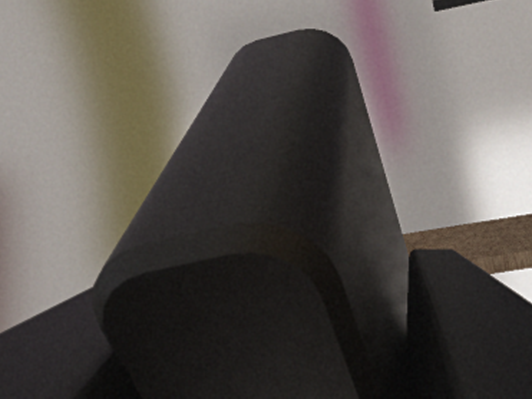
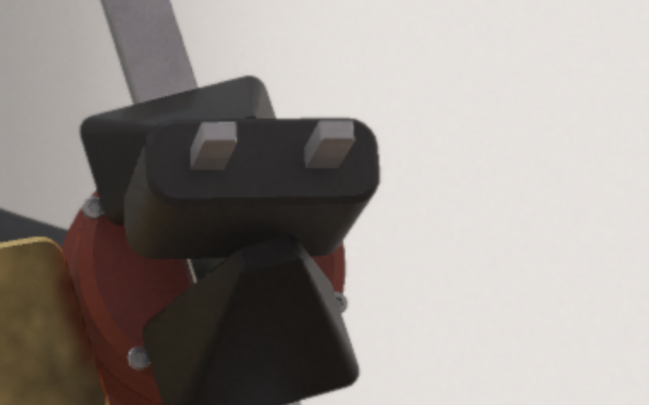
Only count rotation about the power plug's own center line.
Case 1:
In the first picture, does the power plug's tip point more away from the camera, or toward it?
Away
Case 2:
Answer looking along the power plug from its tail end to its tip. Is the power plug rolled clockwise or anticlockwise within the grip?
Anticlockwise
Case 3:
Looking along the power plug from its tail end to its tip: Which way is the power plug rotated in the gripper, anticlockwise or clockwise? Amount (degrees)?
Anticlockwise, 14 degrees
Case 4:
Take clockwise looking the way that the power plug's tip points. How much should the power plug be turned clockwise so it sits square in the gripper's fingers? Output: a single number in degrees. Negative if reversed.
14
